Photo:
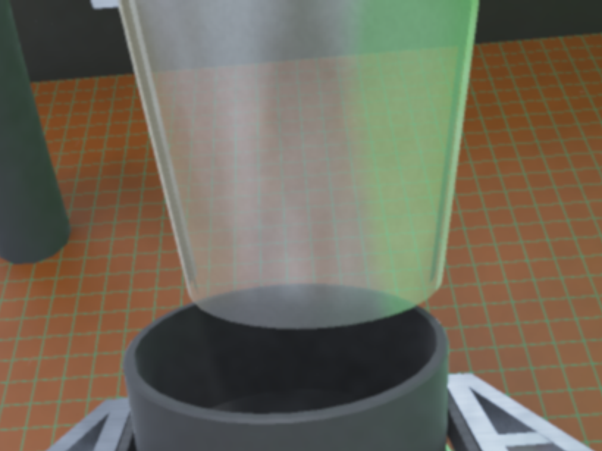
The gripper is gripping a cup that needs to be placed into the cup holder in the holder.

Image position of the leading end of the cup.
(314, 277)
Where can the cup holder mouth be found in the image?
(284, 339)
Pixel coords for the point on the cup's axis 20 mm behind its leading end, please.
(307, 147)
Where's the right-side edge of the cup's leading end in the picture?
(440, 268)
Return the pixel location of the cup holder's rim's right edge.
(434, 329)
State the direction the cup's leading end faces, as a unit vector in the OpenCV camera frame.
[0.07, 0.90, 0.43]
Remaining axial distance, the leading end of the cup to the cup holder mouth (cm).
0.5 cm
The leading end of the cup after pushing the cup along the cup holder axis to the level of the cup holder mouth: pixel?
(315, 304)
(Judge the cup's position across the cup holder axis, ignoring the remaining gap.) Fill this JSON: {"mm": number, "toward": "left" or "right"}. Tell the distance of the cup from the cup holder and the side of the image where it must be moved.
{"mm": 5, "toward": "left"}
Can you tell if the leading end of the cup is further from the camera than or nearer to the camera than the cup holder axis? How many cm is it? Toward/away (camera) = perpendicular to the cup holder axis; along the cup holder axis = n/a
1.3 cm further
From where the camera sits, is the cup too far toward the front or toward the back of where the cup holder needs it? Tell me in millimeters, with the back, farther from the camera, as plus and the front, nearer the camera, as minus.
+13 mm
